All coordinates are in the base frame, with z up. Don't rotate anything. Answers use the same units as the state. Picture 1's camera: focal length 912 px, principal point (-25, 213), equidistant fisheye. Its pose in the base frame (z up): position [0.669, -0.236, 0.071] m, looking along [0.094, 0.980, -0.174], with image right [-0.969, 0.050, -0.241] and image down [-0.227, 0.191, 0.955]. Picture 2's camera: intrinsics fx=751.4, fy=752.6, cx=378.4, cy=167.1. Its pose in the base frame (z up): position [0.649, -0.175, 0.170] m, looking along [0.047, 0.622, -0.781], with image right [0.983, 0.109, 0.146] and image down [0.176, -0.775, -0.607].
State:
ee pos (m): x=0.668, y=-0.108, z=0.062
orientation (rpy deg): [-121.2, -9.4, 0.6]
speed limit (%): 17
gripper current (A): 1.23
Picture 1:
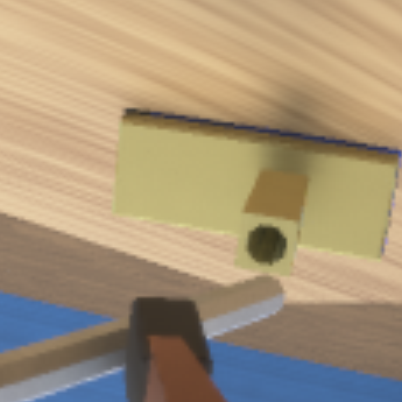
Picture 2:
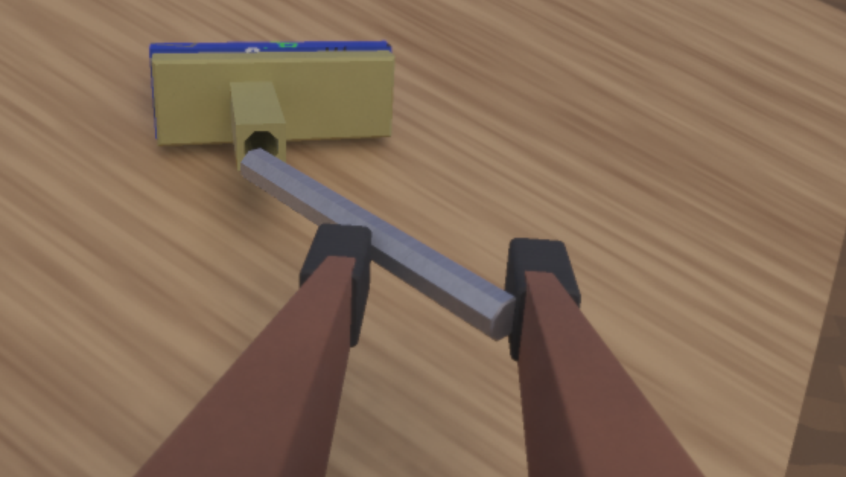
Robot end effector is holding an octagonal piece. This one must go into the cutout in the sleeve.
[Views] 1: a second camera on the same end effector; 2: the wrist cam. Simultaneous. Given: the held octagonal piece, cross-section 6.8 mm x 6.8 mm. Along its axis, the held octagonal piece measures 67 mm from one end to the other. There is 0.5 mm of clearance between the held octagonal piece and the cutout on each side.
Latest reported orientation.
[-121.2, -9.4, 0.6]
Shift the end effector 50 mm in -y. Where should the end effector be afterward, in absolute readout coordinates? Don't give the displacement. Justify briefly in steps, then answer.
Now at x=0.668, y=-0.108, z=0.062
Move by x=0.000, y=-0.050, z=0.000
x: 0.668 + 0.000 = 0.668
y: -0.108 - 0.050 = -0.158
z: 0.062 + 0.000 = 0.062
Final answer: x=0.668, y=-0.158, z=0.062
